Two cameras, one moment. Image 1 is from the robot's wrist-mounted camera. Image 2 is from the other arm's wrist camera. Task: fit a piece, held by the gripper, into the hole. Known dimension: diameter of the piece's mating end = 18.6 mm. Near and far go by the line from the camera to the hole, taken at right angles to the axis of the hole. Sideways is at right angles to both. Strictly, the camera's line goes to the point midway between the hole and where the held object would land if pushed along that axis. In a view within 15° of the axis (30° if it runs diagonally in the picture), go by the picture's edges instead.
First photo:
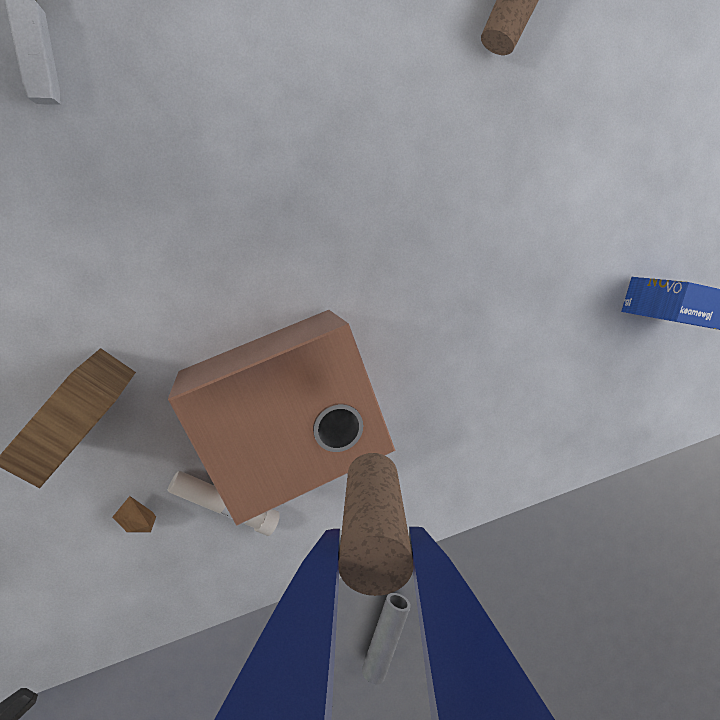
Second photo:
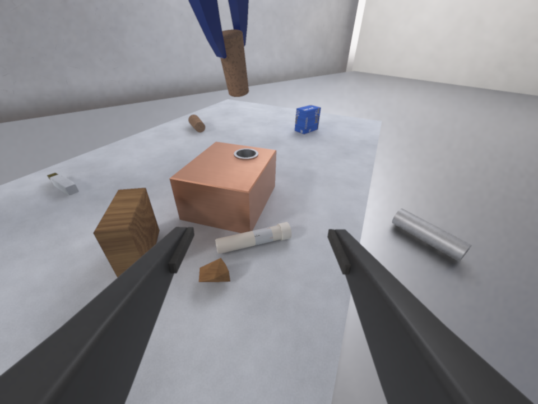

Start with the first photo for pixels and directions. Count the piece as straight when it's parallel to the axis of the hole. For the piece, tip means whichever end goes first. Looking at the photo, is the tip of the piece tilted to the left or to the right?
To the right.

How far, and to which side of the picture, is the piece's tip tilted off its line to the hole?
16° to the right

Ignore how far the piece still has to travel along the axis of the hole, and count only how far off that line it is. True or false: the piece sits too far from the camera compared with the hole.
False

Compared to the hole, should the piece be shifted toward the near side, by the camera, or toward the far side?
Toward the far side, 5 mm.

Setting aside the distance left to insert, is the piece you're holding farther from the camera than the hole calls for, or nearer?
Nearer
